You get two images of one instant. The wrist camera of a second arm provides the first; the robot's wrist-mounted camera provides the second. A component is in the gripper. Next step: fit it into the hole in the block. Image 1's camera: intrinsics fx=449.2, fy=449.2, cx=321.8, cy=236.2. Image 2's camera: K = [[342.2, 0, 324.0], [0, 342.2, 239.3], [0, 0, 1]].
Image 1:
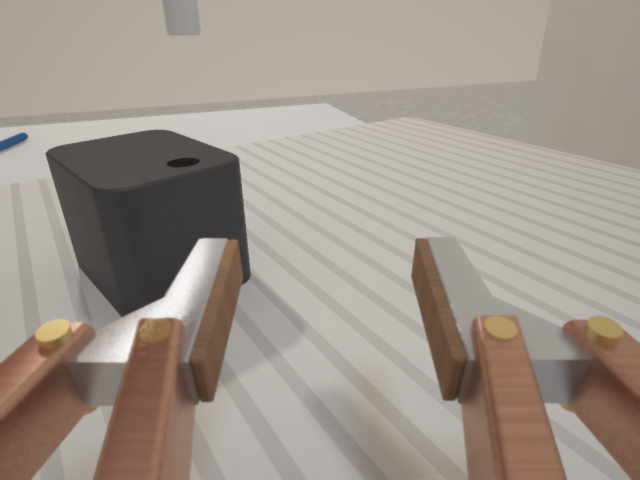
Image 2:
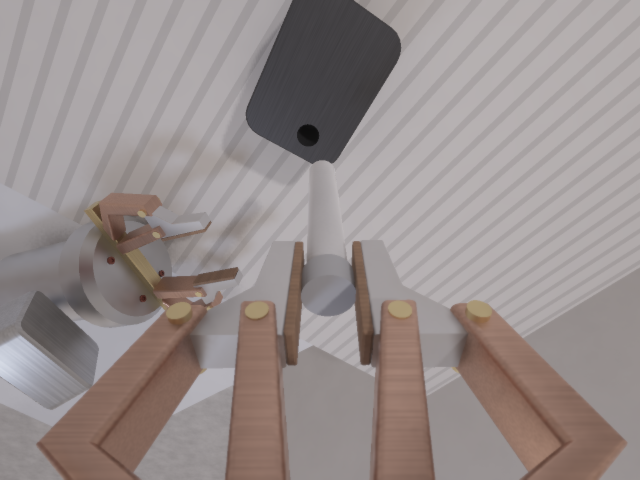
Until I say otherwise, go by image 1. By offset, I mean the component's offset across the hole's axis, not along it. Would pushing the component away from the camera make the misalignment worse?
Yes
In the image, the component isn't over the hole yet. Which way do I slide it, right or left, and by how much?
Left, 6.6 mm
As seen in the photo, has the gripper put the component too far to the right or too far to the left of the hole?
It has put it too far to the right.
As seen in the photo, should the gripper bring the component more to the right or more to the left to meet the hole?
It should bring it more to the left.
